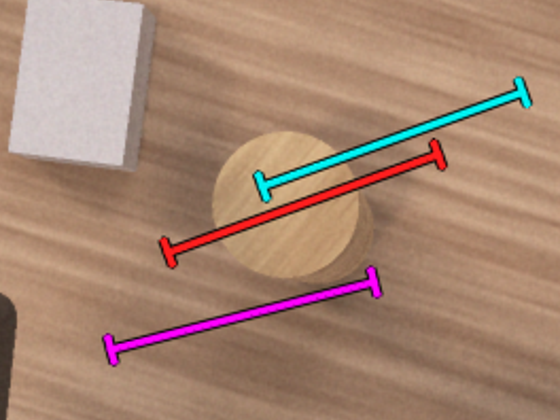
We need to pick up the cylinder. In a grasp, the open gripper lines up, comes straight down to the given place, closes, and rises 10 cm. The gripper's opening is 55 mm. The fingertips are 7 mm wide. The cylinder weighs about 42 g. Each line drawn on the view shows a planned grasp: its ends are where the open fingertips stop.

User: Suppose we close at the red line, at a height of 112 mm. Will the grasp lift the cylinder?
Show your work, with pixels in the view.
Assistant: Open fingertips: [168, 252] and [438, 154]
Way in: clear.
The fingers overlap it by 5 mm from their tips.
Width at the pads: 27 mm
Once gripped, the pads press on it head-on.
Weight: about 42 g
Center of mass: [304, 217], 1 mm horizontally from the middle of where it's gripped
The pads can hold that.
Answer: Yes.
